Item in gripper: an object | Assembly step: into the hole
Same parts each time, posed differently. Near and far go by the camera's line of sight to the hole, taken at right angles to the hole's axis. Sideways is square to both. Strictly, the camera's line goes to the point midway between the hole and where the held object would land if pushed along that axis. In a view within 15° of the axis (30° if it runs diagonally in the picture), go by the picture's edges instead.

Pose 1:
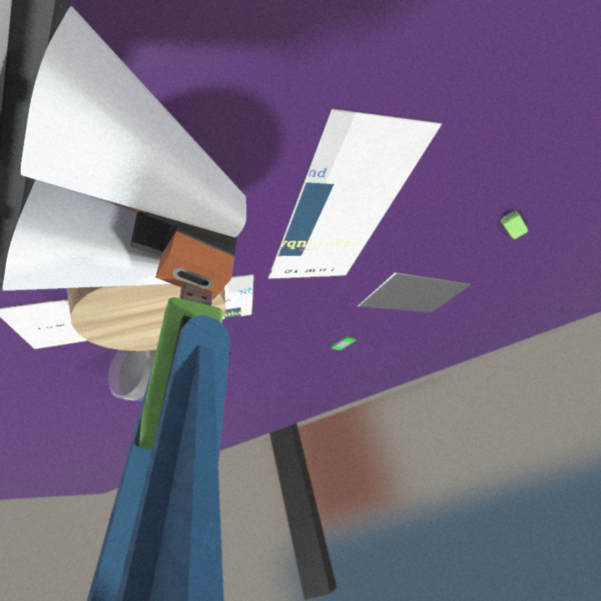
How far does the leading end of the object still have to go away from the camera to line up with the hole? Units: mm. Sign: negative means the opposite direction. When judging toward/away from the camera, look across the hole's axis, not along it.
-2
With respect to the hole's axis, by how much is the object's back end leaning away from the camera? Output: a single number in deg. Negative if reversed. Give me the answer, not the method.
-8
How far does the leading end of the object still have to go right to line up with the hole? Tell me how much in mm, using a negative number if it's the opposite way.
-2
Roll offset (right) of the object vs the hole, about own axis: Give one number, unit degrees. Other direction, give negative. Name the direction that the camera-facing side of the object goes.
-10
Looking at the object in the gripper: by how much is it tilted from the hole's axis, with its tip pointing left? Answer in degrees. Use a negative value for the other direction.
+2
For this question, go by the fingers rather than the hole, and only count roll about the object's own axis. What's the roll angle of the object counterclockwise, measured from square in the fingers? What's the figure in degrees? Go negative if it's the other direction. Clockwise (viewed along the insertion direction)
+12

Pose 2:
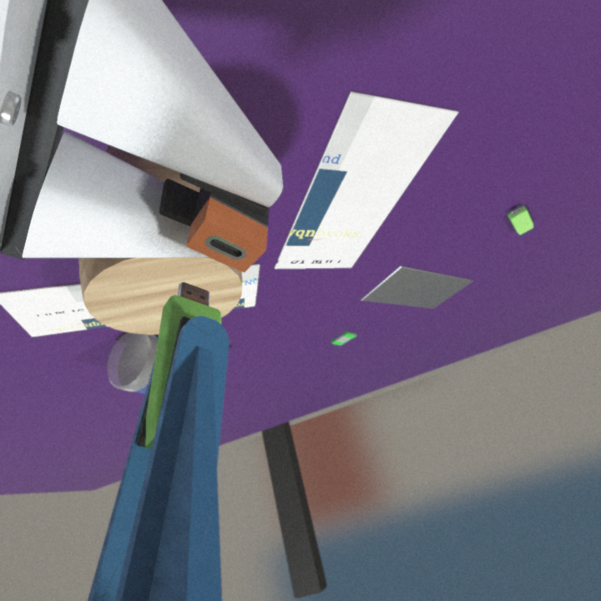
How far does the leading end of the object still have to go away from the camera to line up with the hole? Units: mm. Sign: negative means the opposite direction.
-12
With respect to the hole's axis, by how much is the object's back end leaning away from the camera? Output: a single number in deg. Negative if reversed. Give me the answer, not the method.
-7
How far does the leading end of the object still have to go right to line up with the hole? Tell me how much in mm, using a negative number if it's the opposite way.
+6
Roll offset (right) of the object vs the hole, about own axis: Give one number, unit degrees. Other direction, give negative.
0
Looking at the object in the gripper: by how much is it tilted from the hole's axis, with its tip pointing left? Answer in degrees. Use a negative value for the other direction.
+5
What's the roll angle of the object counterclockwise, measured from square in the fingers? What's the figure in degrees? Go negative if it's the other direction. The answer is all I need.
0

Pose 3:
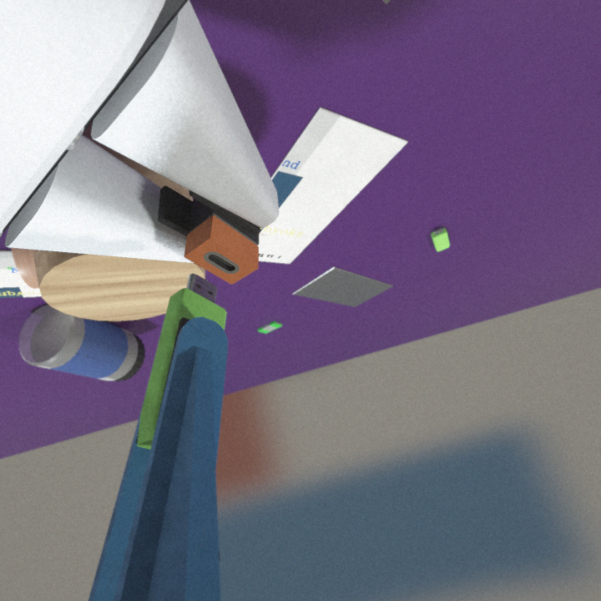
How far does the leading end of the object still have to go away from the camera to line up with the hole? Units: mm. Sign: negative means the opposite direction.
0
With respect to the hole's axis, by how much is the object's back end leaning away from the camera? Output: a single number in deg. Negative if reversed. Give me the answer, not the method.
-2
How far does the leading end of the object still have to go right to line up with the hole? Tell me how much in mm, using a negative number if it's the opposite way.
+4
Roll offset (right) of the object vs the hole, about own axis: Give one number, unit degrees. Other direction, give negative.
-2
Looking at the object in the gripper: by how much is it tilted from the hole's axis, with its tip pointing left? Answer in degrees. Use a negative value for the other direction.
-3
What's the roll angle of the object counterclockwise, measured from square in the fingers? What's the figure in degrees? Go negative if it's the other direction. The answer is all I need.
-12

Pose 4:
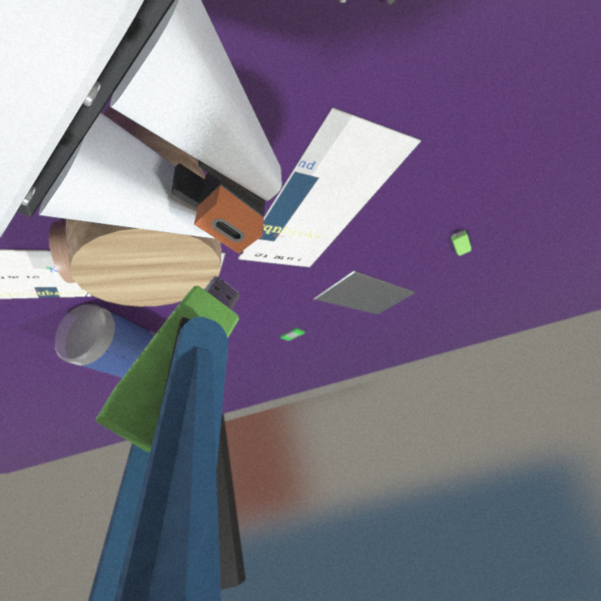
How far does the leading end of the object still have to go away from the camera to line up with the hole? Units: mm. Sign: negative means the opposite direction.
+2
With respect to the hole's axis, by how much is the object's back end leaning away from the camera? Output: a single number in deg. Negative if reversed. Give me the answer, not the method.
-1
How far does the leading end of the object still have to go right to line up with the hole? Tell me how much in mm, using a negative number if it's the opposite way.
-2
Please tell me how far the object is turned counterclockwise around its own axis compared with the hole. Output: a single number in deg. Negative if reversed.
+10
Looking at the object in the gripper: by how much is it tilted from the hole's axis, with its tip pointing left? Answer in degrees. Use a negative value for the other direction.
-20
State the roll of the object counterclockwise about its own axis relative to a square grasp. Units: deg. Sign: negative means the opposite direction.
-1

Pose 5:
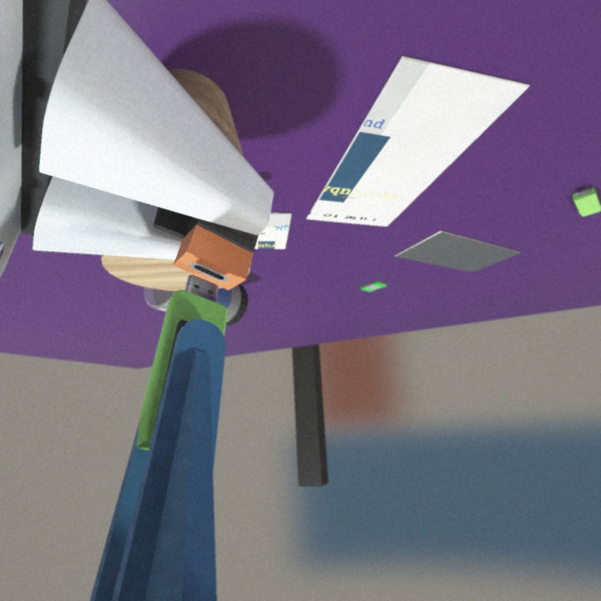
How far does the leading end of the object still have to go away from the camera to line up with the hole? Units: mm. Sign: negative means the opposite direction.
+1
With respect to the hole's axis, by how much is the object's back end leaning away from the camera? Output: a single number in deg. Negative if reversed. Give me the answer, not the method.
-16
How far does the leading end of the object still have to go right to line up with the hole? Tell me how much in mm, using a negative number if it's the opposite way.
+1
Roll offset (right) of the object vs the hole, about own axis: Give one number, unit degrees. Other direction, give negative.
0
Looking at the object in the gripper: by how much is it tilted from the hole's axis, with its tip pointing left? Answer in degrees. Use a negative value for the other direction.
+6
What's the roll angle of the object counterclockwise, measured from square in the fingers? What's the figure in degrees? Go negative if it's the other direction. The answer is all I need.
0

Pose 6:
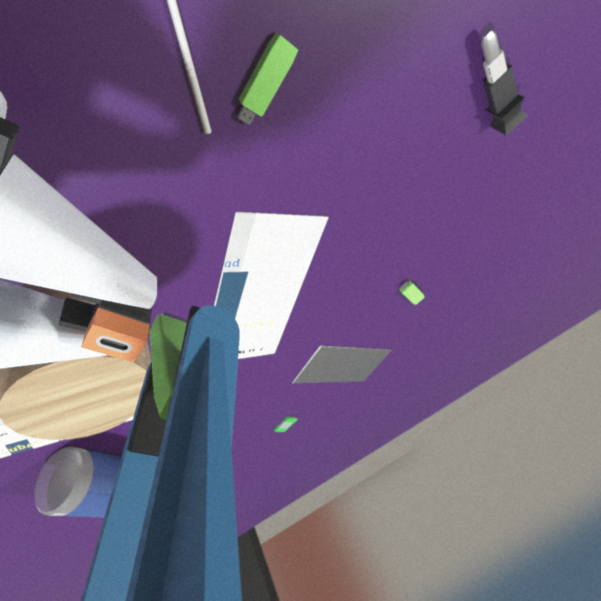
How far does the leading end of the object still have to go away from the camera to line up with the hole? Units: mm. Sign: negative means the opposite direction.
+24
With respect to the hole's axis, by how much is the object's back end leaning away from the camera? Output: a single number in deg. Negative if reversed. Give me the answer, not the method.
-18
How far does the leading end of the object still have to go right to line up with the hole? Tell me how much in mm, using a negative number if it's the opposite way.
-15
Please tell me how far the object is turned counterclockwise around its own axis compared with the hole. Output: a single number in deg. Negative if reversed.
0
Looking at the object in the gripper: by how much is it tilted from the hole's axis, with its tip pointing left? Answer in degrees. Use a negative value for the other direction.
+5
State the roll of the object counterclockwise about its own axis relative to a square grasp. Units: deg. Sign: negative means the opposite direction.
0

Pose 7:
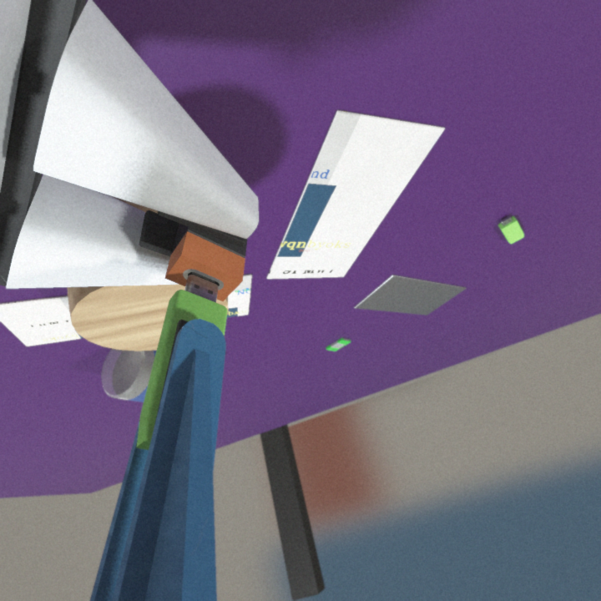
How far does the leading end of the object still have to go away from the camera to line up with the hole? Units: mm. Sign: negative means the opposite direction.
0
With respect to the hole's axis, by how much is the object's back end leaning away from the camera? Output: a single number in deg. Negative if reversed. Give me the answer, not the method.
0
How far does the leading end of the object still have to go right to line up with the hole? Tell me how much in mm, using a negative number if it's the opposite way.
0
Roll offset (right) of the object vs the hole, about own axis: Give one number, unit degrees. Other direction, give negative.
0
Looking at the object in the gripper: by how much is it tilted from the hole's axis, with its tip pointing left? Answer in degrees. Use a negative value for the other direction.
0
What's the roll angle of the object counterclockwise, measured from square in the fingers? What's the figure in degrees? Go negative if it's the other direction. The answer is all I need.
0

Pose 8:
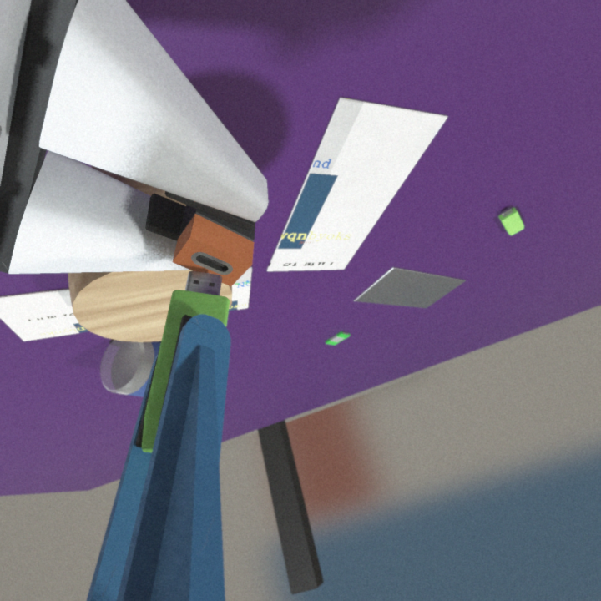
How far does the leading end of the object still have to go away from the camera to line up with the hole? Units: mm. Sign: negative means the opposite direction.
-2
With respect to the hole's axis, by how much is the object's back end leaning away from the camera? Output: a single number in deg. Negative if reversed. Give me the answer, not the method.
+6
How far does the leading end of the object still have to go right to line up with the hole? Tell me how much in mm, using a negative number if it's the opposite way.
+1
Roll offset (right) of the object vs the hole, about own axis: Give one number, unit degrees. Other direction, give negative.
-22
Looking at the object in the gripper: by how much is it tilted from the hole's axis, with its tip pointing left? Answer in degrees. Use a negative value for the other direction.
0
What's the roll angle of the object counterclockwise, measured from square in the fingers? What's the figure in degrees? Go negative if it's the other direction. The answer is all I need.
+22
